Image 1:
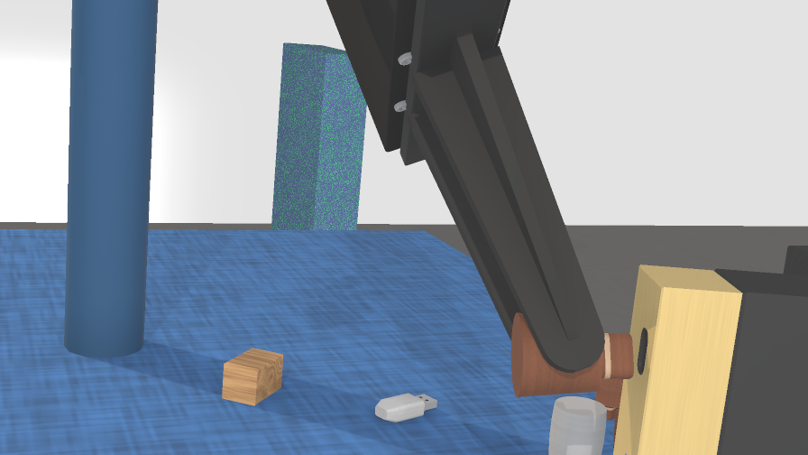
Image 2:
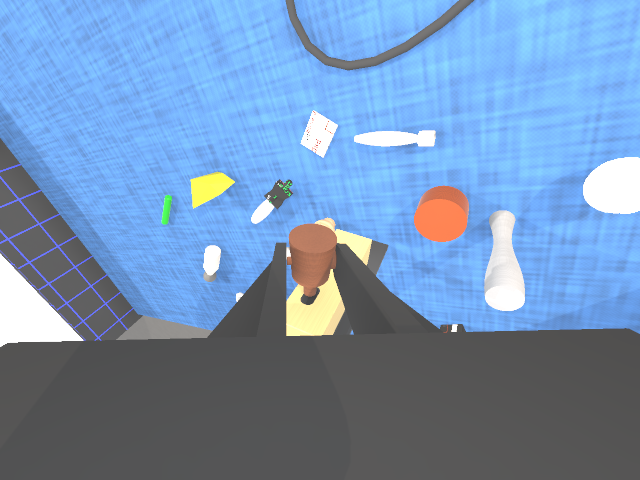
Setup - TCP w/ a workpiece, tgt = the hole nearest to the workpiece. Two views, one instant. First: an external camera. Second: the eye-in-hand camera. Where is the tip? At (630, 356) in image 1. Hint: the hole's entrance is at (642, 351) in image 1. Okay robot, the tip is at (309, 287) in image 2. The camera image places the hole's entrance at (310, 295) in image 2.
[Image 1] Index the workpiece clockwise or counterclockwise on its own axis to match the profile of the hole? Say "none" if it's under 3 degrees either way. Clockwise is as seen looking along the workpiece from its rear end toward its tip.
Clockwise

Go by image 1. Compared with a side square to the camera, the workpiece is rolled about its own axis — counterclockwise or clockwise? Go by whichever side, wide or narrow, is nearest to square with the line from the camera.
Counterclockwise

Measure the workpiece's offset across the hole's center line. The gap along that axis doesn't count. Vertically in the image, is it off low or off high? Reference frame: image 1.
Low

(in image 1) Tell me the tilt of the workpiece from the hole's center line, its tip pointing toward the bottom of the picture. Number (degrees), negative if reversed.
-3.4

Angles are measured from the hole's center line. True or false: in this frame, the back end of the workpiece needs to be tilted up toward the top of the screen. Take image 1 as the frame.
True

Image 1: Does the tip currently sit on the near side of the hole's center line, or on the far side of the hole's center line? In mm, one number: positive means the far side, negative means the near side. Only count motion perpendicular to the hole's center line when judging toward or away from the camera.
-0.8
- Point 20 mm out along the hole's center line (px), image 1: (572, 346)
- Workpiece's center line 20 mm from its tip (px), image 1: (560, 355)
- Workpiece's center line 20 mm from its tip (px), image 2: (311, 258)
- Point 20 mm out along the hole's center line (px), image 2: (311, 267)
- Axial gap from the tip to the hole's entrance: 3.6 mm
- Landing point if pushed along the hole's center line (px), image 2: (309, 292)
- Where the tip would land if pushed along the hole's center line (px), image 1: (643, 357)

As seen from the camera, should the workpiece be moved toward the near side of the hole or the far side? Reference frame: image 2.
near
